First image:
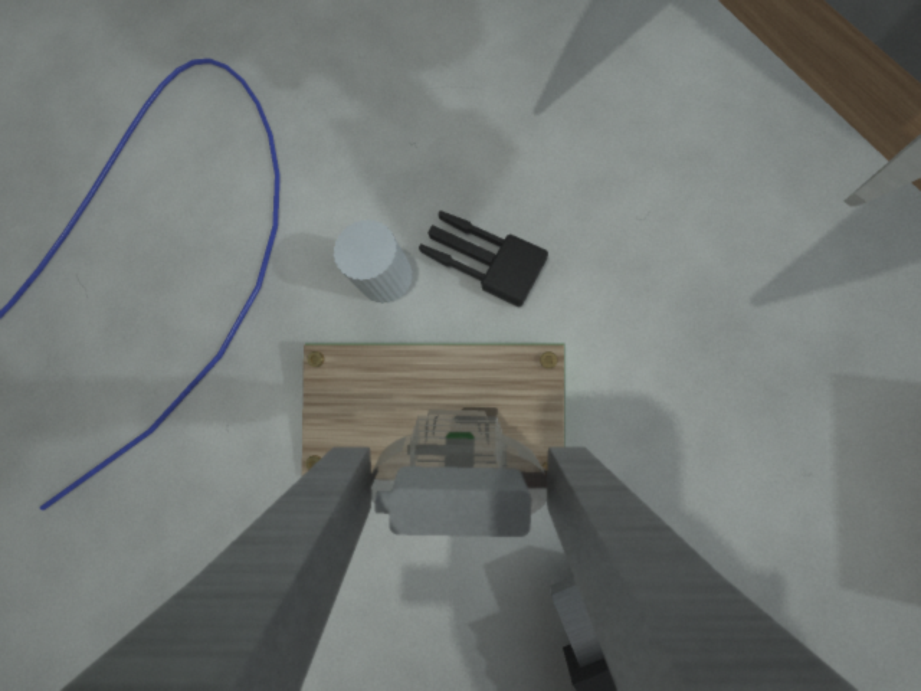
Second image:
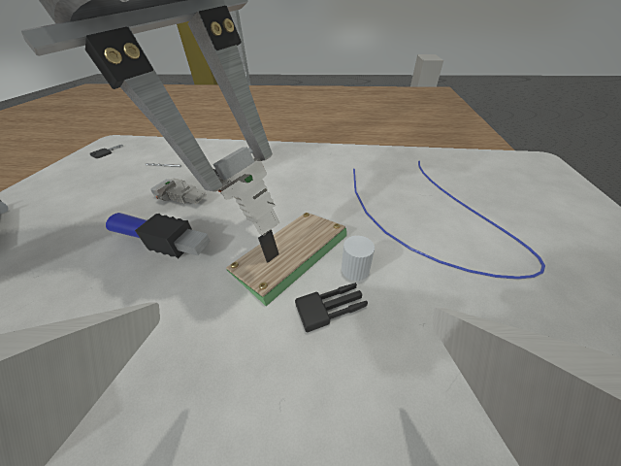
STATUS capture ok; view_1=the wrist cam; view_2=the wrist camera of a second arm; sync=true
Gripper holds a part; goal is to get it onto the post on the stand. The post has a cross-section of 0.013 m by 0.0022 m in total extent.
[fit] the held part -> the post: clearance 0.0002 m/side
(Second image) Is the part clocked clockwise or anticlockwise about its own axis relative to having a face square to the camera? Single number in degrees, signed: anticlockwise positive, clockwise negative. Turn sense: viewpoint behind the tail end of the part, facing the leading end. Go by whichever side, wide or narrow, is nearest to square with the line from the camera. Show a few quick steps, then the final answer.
Across its leading end, its midline runs from (261, 235) to (277, 221)
Square to the camera, that would run from (259, 233) to (279, 223)
So it's rolled about 23° anticlockwise
Final answer: 23
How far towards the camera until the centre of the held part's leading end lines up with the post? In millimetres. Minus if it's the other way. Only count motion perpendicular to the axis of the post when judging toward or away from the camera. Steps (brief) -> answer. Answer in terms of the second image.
Leading end at (269, 228), post at (265, 233)
Gap along the axis ≈ 2.0 mm
Pushed straight on, it lands at (270, 230)
Its miss has a component of 1.8 px further from the camera
Scale that way ≈ 0.71 px/mm
Offset = 1.8 / 0.71 = 2.5 mm
Final answer: 2.5
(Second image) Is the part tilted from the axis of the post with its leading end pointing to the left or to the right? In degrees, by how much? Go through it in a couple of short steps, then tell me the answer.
Leading end at (269, 228)
50 mm back along its center line: (237, 168)
If it were straight, that would be at (250, 165)
The difference has a component of 13.2 px to the left
At about 1.57 px/mm, that's 13.2 / 1.57 = 8.4 mm
Its tail end leans asin(8.4 / 50) = 10° that way, so its leading end points to the right
Final answer: 10° right
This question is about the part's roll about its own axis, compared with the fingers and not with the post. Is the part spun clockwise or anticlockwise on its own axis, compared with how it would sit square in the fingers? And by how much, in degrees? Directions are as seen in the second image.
2° clockwise
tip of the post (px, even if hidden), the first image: (474, 420)
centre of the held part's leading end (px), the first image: (456, 420)
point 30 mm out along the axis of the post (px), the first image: (465, 437)
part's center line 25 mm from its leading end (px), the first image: (457, 447)
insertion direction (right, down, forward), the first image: [0.11, 0.03, 0.99]
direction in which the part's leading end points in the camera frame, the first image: [-0.02, -0.09, 1.00]
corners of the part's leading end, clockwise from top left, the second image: (259, 234), (275, 220), (280, 222), (263, 236)
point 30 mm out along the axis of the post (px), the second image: (253, 199)
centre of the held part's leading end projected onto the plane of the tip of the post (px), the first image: (457, 419)
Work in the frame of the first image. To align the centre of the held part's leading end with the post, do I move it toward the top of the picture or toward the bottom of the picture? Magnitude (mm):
0.2 mm down
